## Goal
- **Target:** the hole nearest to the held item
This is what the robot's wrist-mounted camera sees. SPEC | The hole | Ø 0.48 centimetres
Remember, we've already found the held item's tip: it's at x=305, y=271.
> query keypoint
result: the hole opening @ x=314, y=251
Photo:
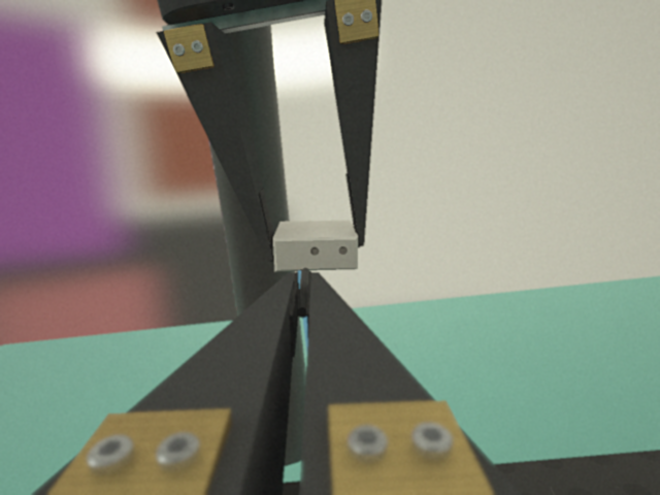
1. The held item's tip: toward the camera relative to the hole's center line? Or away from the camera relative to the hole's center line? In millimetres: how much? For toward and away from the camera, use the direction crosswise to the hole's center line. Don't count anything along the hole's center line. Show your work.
Tip at x=305, y=271, hole at x=314, y=251
Gap along the axis ≈ 26.2 mm
Pushed straight in, it lands at x=306, y=256
Its miss has a component of 5.0 px away from the camera
Scale that way ≈ 1.76 px/mm
Offset = 5.0 / 1.76 = 2.8 mm
Answer: 2.8 mm away

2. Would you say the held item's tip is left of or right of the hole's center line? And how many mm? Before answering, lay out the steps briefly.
Tip at x=305, y=271, hole at x=314, y=251
Gap along the axis ≈ 26.2 mm
Pushed straight in, it lands at x=306, y=256
Its miss has a component of 7.8 px left
Scale that way ≈ 1.84 px/mm
Offset = 7.8 / 1.84 = 4.2 mm
Answer: 4.2 mm left

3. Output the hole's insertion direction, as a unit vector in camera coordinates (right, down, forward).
[-0.04, -0.27, 0.96]

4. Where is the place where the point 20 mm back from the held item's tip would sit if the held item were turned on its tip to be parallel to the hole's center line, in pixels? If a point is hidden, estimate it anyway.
x=304, y=287

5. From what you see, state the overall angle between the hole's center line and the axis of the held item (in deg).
0

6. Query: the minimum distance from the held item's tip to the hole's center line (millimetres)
5.1
